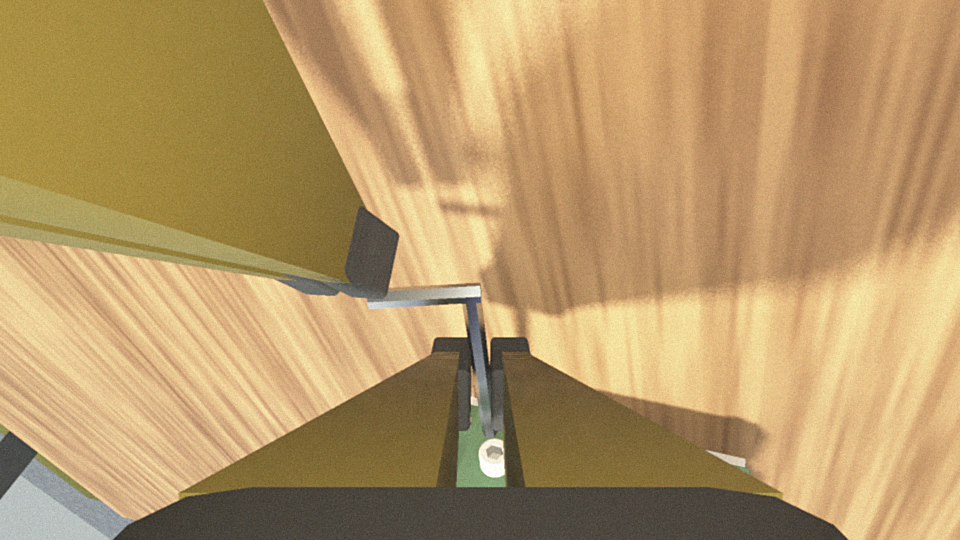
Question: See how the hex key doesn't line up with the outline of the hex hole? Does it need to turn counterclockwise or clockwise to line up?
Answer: clockwise
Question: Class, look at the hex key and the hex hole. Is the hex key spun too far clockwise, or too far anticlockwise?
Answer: anticlockwise
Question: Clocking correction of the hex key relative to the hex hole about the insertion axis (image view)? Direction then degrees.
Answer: CW 17 deg
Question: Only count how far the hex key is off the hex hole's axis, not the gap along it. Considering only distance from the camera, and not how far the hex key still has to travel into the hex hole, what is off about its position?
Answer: It is too far from the camera
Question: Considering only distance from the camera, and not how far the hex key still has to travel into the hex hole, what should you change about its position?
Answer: Move it closer to the camera
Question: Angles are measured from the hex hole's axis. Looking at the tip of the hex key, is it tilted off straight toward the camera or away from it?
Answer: Away
